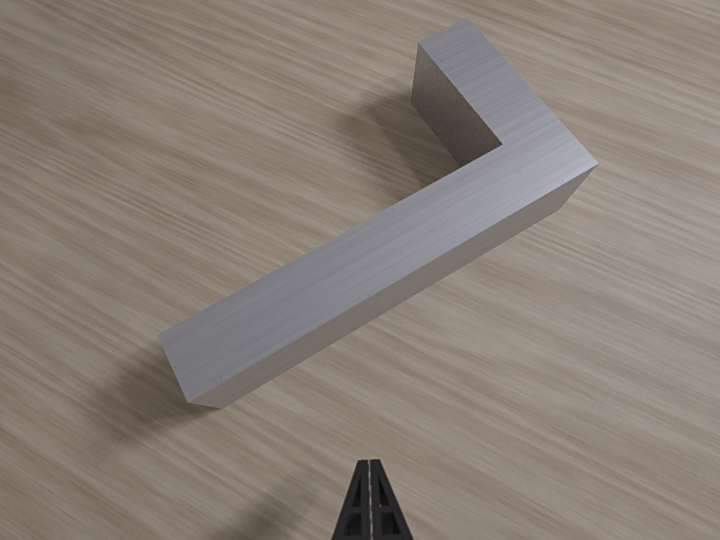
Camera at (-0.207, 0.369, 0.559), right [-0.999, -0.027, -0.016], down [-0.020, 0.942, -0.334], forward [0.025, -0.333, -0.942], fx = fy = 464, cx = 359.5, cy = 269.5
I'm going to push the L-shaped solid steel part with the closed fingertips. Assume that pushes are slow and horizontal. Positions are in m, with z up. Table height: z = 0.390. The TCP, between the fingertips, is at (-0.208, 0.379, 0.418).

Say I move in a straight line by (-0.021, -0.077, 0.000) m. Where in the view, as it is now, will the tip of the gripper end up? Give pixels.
(435, 222)

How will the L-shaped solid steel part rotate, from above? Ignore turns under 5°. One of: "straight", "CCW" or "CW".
straight

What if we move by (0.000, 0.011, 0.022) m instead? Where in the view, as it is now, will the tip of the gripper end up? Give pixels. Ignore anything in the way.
(368, 531)
